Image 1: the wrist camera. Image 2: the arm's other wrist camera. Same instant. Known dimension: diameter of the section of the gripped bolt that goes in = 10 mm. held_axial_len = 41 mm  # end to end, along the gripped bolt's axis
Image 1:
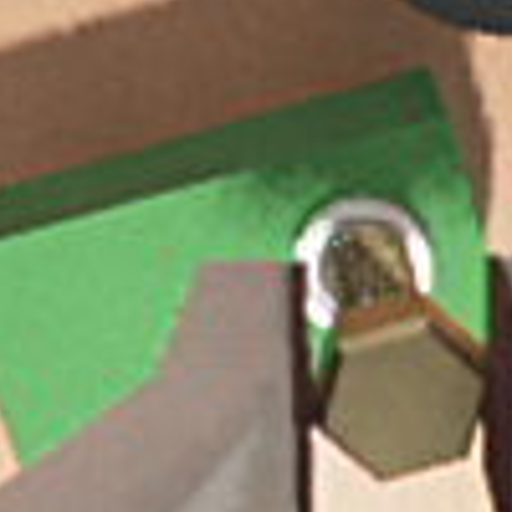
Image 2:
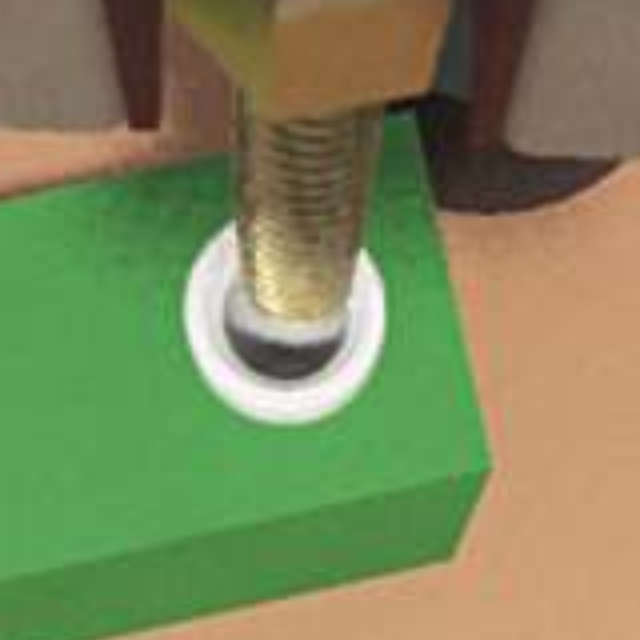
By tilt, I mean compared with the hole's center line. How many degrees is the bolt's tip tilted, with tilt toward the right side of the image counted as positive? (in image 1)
-2°

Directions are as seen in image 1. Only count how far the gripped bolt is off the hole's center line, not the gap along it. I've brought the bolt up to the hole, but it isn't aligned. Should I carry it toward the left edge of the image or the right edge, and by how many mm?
The left edge, 1 mm

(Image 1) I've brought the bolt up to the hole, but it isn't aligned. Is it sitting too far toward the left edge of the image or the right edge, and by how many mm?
The right edge, 1 mm

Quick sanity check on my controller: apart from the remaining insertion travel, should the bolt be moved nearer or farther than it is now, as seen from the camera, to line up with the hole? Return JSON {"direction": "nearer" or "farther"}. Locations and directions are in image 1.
{"direction": "farther"}

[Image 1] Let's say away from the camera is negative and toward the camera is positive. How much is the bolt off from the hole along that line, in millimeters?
+2 mm
